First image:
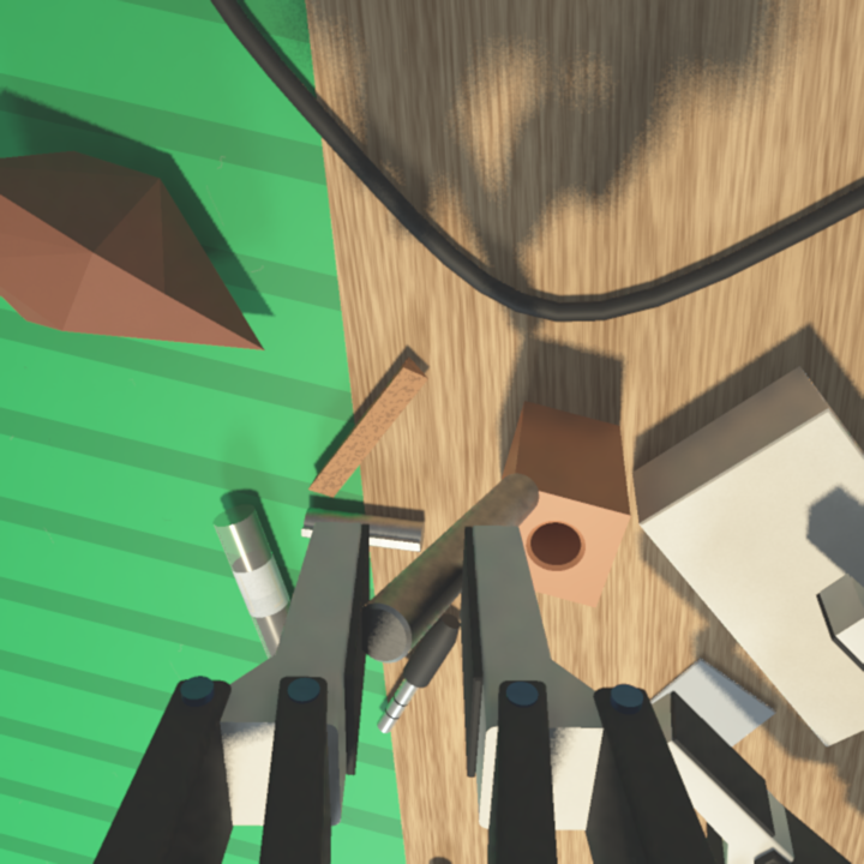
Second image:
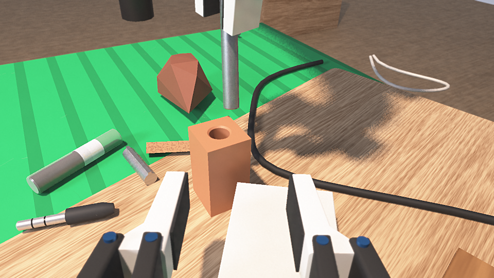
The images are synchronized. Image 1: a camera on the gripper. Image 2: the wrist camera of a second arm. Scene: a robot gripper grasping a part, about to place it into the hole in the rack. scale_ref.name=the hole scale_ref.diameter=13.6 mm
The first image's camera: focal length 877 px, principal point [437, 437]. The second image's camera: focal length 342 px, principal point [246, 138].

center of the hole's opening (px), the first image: [555, 546]
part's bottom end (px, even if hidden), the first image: [519, 493]
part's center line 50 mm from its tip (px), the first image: [448, 565]
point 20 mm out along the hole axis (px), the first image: [554, 589]
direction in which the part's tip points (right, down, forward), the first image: [0.37, -0.23, 0.90]
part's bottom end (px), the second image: [231, 108]
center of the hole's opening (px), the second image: [219, 132]
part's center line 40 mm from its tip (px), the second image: [229, 48]
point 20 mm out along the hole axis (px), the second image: [218, 105]
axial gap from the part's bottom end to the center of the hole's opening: 6.6 mm
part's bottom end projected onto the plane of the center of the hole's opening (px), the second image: [231, 116]
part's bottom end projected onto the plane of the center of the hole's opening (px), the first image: [520, 481]
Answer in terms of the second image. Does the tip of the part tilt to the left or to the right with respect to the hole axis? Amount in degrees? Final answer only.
right, 1°
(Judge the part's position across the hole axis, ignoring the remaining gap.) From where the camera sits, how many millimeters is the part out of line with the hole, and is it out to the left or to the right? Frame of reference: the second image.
8.2 mm, to the right
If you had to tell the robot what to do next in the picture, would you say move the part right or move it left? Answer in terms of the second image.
I'd say move it left.
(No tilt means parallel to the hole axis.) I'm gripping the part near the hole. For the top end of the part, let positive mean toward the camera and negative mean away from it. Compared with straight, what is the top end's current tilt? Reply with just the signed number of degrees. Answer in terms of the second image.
-17
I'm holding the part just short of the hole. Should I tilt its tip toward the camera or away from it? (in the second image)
Away from the camera.
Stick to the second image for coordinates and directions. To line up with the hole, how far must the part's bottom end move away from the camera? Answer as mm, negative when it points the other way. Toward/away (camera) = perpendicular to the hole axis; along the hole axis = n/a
-19.9
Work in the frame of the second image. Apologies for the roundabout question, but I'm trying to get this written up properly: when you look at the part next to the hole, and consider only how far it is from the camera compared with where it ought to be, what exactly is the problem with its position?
It's too far from the camera
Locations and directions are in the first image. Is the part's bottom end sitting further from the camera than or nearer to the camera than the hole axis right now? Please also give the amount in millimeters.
nearer, 18.8 mm
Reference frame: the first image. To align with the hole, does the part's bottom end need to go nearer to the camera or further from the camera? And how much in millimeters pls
further, 18.8 mm
